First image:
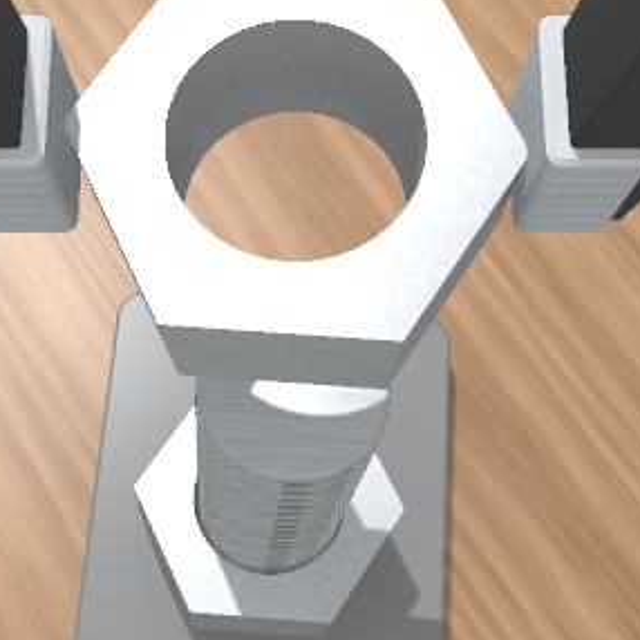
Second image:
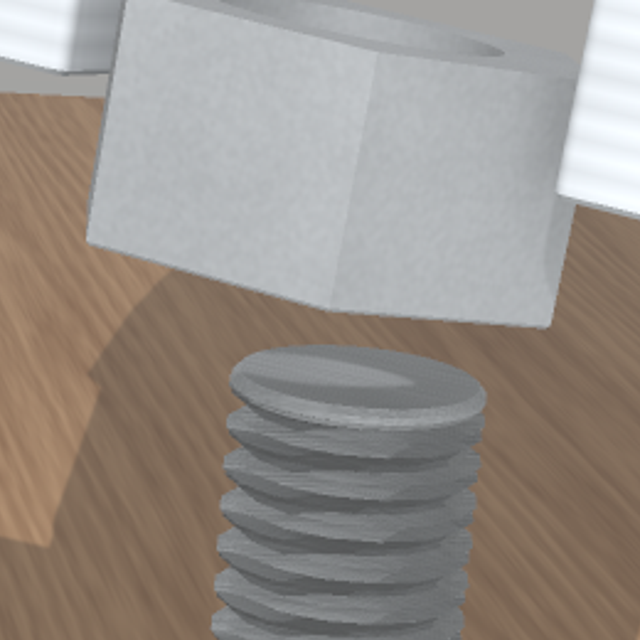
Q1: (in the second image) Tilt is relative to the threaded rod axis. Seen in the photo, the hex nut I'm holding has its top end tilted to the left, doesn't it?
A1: No
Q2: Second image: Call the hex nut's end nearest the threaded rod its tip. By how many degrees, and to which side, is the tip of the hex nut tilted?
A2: 6° to the left
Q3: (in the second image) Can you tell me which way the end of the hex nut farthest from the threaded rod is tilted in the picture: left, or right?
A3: Right
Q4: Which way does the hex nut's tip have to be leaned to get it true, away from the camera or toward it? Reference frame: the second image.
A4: Away
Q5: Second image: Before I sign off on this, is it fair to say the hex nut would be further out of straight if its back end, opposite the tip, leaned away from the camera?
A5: Yes
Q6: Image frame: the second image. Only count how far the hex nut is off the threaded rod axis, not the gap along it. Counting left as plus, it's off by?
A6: 5.0 mm
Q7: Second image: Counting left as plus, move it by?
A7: -5.0 mm
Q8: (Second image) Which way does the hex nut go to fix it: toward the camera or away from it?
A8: Away from the camera, 14.7 mm.
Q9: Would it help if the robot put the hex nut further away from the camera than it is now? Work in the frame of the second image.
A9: Yes
